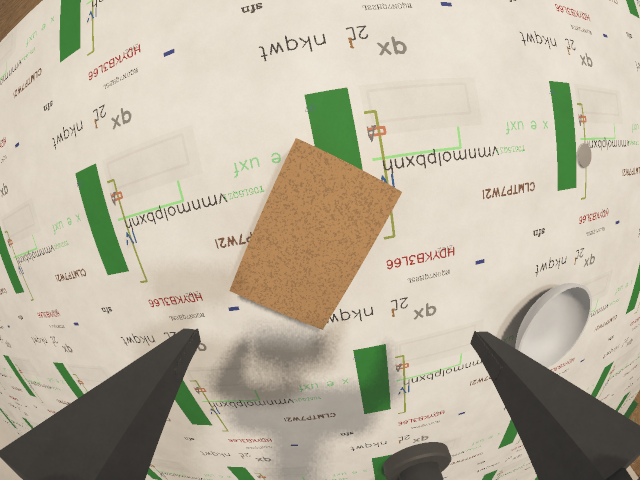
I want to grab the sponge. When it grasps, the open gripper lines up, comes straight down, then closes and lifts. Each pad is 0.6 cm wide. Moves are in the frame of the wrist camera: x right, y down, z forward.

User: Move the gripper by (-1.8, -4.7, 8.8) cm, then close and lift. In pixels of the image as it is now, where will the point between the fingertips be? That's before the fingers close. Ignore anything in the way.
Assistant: (303, 223)

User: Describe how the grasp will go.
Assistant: It's held firmly, and lifts cleanly.
